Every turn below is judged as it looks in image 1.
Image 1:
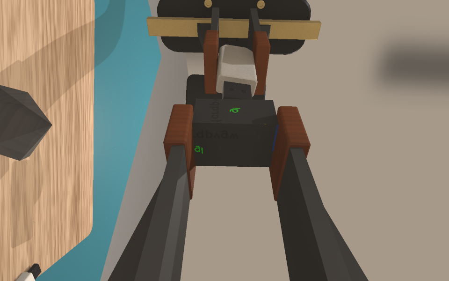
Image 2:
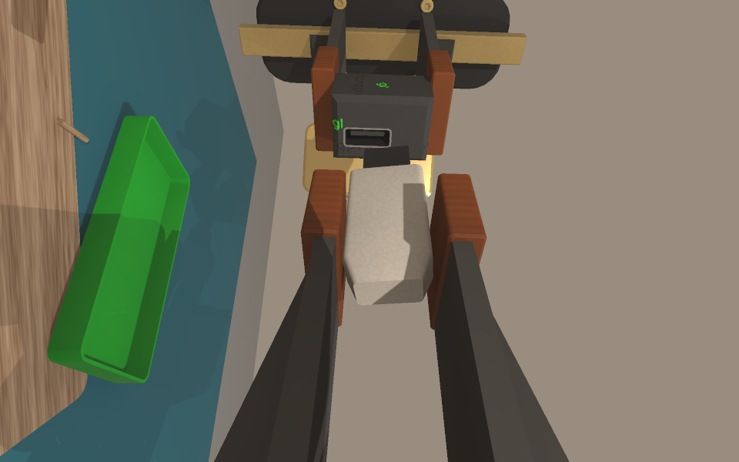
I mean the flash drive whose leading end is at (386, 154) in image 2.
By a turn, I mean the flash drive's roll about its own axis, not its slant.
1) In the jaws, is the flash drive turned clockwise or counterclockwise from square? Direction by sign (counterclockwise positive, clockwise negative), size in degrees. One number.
-8.1

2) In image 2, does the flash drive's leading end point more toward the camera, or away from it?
Away
